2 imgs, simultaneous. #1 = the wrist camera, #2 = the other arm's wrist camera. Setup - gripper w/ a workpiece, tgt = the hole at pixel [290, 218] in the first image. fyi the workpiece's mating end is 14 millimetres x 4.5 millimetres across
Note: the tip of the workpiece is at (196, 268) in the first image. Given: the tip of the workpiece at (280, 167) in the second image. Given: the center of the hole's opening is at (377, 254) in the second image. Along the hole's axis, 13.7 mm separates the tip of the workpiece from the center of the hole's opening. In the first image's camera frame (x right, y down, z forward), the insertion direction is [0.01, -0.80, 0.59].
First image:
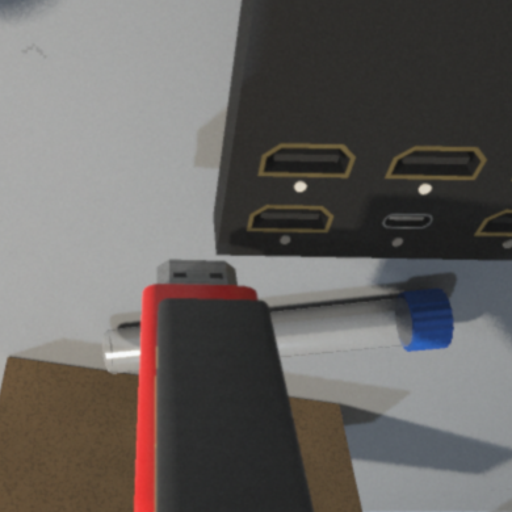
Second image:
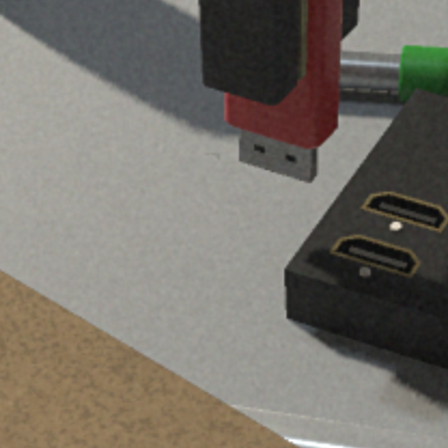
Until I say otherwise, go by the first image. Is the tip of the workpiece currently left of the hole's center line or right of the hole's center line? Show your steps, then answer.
Leading end at (196, 268), hole at (290, 218)
Gap along the axis ≈ 13.7 mm
Pushed straight in, it lands at (193, 216)
Its miss has a component of 96.2 px left
Scale that way ≈ 5.23 px/mm
Offset = 96.2 / 5.23 = 18.4 mm
=> Left
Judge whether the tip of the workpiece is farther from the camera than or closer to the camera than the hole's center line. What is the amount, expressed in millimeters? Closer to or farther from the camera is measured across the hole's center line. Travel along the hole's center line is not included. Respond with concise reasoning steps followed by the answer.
The first image: leading end at (196, 268), hole at (290, 218)
The second image: leading end at (280, 167), hole at (377, 254)
Let g be the gap along the axis, d the offset away from the first image's camera, and s the offset to the right in the first image
s ≈ -18.4 mm
In the first image it looks 4.5 mm out along the axis: 0.69 g + 0.72 d + 0.09 s = 4.5
In the second image it looks 15.6 mm out along the axis: 0.74 g - 0.66 d - 0.13 s = 15.6
Solving: g = 13.7 mm, d = -4.6 mm
=> 4.6 mm closer
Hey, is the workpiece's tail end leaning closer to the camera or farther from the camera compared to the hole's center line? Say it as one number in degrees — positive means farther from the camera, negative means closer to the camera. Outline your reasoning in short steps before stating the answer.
If it were straight, the workpiece would be seen about 47° from end-on
It's seen about 41° from end-on
Its tail end leans 47 - 41 = 6° closer to the camera, so its leading end points farther from the camera
=> -6
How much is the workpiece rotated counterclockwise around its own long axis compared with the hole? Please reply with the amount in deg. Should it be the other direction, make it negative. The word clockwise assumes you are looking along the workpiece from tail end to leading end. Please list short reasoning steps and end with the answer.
Across its leading end, its midline runs from (156, 267) to (235, 269)
Matched to the hole, that would run from (156, 268) to (235, 269)
So it's rolled about 1° clockwise
=> -1
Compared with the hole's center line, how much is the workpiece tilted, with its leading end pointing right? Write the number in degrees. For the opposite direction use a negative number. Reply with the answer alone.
-2
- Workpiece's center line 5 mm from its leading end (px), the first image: (197, 288)
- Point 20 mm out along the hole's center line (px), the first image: (307, 297)
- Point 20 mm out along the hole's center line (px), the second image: (377, 169)
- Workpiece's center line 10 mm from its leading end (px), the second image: (281, 120)
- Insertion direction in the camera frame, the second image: [-0.06, 0.77, 0.64]
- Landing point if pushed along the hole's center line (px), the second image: (283, 224)
